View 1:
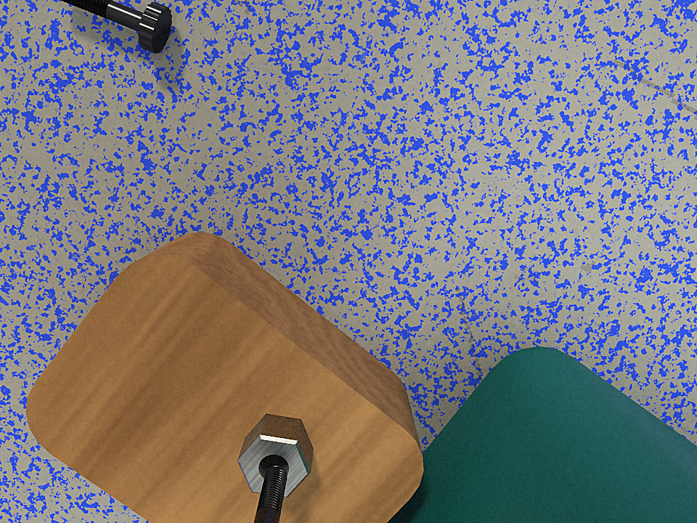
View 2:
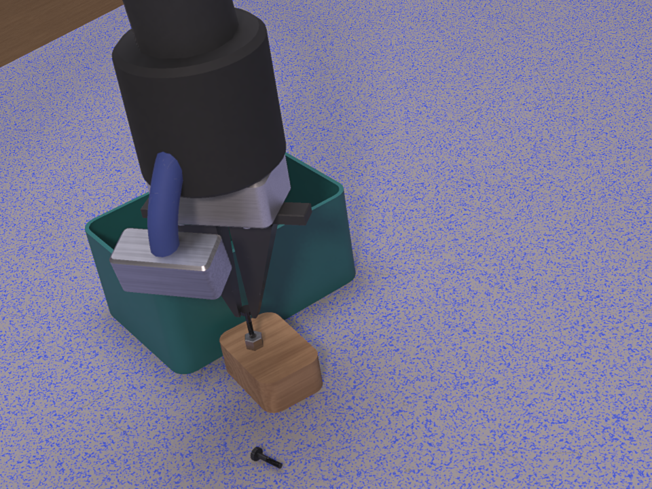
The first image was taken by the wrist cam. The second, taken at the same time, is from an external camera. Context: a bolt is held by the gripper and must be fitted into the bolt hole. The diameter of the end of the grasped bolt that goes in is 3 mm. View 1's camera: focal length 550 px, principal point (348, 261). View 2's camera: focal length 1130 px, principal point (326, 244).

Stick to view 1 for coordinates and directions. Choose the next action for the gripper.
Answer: Move the bolt 0.5 mm left. Then slide it straight in.
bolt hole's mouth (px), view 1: (273, 468)
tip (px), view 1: (276, 474)
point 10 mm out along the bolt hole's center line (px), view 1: (263, 516)
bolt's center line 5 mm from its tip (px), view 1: (271, 498)
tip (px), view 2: (251, 333)
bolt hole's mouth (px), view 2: (252, 335)
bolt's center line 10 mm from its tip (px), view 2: (248, 319)
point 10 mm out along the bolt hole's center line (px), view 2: (249, 321)
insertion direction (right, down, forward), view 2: [0.13, 0.81, 0.57]
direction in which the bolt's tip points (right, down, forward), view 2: [0.13, 0.81, 0.57]
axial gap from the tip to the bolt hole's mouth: 1.5 mm
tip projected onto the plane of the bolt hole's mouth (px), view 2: (252, 335)
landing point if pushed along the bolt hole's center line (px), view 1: (277, 468)
